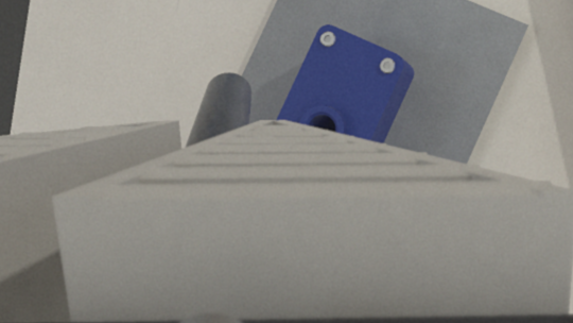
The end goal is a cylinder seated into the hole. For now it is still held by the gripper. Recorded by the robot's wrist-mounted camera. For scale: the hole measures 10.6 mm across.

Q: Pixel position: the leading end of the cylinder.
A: (229, 93)
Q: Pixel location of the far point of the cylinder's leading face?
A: (206, 95)
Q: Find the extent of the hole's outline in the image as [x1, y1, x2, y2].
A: [306, 114, 335, 143]
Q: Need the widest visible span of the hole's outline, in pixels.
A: 29 px
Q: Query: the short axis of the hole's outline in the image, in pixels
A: 28 px
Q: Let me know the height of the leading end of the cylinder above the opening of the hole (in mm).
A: 69.2 mm
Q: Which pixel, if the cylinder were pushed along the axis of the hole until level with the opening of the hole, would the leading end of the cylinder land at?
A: (322, 105)
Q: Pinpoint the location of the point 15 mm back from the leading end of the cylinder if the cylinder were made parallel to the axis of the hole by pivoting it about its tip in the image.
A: (192, 88)
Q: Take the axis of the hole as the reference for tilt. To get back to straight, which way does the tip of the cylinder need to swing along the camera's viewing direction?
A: Toward the camera
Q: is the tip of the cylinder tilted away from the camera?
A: yes
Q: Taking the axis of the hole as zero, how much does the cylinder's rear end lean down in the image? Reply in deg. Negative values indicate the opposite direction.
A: 20
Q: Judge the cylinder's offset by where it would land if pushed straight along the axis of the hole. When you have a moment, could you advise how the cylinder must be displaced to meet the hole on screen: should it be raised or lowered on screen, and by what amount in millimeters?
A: Lowered, 8.4 mm
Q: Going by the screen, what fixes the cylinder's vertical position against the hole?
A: Bring it lower
